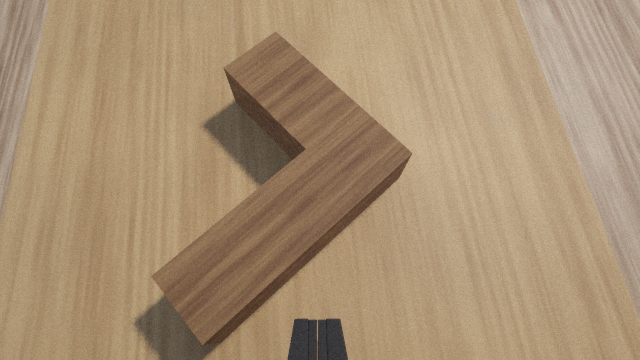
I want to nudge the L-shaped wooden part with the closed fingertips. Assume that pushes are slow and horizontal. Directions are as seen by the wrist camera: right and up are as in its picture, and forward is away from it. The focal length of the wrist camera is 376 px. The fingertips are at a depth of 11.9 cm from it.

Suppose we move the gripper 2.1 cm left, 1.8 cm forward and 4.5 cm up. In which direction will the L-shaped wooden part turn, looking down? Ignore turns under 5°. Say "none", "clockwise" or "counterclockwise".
clockwise

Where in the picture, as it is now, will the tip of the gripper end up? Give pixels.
(260, 202)

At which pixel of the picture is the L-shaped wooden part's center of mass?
(292, 176)

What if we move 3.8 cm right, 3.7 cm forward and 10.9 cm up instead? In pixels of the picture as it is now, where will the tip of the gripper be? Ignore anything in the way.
(410, 44)

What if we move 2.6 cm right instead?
(399, 347)

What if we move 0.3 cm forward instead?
(317, 343)

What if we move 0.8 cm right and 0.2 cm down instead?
(343, 353)
